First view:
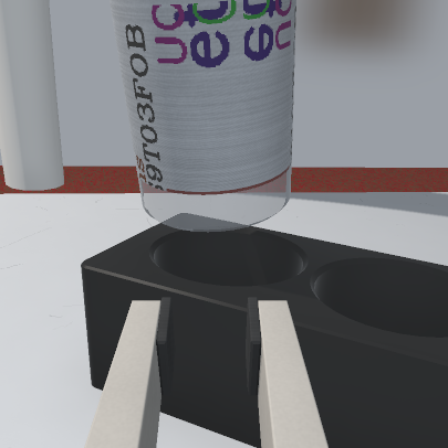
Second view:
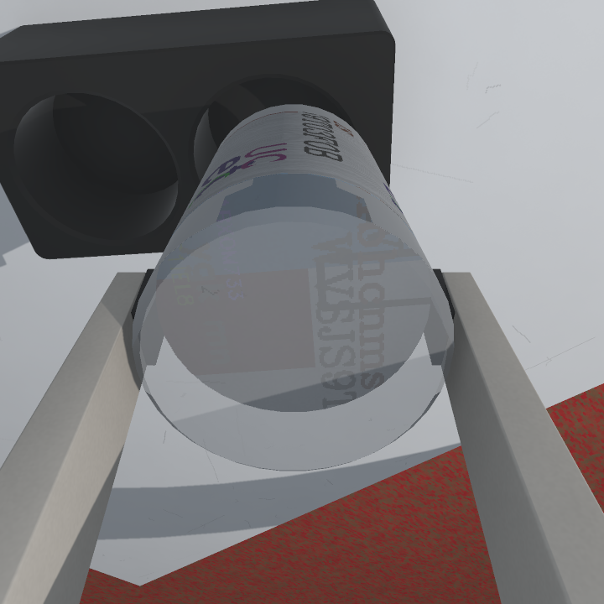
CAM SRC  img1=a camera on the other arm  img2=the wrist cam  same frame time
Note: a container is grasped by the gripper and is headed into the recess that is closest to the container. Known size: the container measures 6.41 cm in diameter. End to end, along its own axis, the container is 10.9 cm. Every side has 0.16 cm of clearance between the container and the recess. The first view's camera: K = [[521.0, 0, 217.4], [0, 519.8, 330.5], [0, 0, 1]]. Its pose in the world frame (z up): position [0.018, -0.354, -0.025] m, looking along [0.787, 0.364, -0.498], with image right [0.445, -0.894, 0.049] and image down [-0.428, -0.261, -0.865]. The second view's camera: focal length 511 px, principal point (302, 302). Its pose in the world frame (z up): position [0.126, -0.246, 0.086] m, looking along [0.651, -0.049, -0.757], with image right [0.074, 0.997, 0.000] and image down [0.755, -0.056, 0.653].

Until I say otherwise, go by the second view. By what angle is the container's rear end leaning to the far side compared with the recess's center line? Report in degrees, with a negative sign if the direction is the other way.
-11

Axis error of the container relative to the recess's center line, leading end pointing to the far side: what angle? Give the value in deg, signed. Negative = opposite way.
11

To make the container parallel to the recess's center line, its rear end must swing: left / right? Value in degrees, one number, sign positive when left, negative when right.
0

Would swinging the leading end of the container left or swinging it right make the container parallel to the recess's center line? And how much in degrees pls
0°

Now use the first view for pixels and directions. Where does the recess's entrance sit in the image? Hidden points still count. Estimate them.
(228, 252)

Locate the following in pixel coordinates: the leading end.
(216, 198)

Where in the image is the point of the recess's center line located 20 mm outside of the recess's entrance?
(231, 209)

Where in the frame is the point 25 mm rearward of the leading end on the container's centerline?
(212, 141)

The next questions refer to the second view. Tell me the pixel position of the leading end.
(293, 192)

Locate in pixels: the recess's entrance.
(274, 163)

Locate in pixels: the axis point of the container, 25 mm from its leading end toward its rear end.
(293, 215)

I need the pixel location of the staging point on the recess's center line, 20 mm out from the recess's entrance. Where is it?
(272, 187)

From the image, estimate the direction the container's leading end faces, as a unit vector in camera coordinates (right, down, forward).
[-0.01, -0.50, 0.87]

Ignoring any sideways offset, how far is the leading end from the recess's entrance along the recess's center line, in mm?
23 mm

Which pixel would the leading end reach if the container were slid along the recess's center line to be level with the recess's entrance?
(294, 165)

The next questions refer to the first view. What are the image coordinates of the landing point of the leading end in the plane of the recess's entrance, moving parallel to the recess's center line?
(213, 248)

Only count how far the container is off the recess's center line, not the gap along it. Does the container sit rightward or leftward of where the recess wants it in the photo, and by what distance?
Leftward, 7 mm

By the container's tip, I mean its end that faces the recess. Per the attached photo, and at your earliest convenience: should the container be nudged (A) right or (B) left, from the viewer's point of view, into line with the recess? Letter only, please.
A
